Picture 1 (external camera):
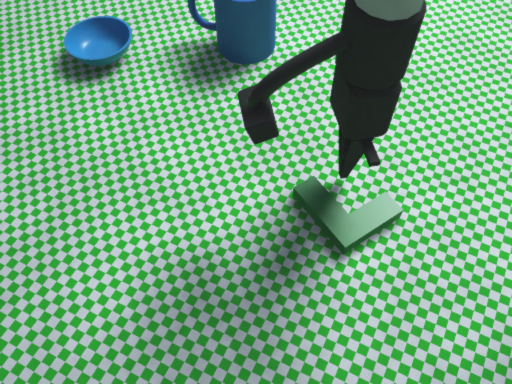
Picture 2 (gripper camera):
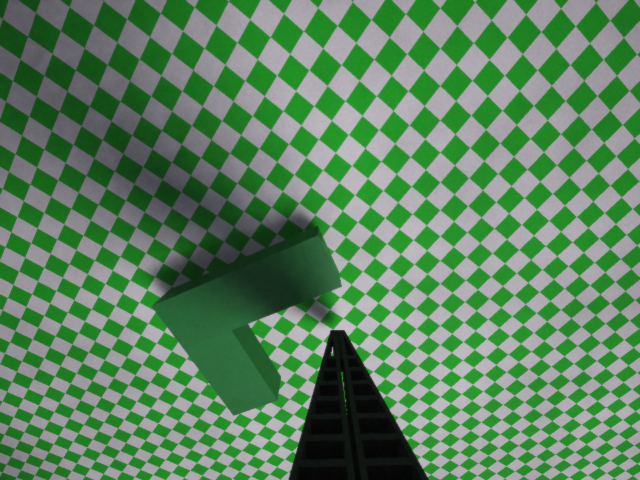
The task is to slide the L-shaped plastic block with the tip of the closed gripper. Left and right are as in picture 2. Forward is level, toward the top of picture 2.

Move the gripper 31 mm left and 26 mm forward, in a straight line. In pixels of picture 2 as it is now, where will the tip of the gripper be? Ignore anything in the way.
[274, 291]

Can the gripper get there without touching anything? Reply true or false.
false
